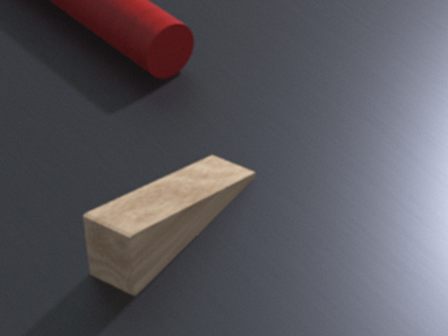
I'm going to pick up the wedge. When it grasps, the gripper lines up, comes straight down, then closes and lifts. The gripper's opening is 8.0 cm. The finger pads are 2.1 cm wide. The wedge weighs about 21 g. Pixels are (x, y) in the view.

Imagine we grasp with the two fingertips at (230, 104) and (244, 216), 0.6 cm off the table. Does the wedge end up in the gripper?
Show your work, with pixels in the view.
Way in: clear.
The fingers overlap it by 0.6 cm from their tips.
They only catch its edge, so the first finger pushes it aside.
Answer: No
